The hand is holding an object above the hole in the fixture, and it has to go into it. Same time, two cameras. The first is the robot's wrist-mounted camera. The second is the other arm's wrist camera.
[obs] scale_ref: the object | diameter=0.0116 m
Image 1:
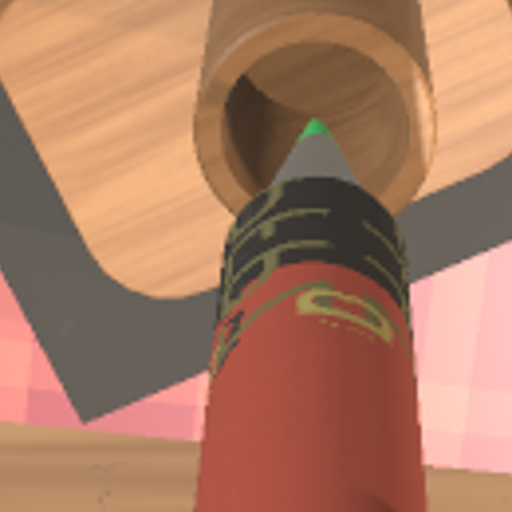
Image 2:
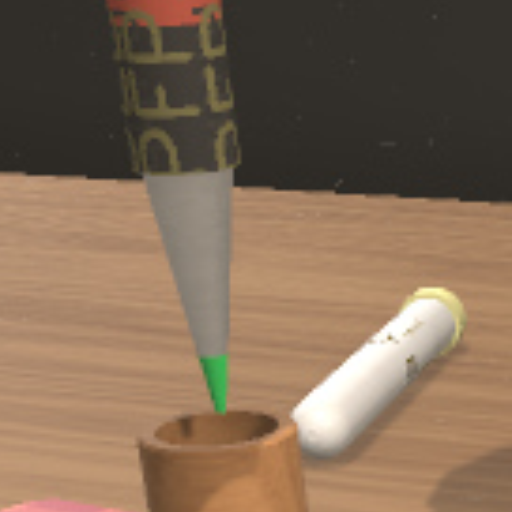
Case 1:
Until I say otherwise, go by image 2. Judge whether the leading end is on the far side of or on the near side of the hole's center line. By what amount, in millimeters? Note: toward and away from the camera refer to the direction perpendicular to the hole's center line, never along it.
0.7 mm to the far side

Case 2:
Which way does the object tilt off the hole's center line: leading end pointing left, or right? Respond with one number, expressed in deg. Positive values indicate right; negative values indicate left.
0
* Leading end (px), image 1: (316, 126)
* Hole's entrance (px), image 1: (315, 132)
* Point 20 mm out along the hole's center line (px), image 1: (314, 225)
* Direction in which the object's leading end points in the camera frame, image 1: [0.01, -0.28, 0.96]
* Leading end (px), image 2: (221, 412)
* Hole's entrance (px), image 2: (217, 428)
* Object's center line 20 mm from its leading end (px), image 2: (196, 236)
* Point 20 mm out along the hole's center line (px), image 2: (193, 253)
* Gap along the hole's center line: 1.7 mm
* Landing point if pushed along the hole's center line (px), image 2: (223, 426)
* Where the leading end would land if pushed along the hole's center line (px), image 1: (316, 119)
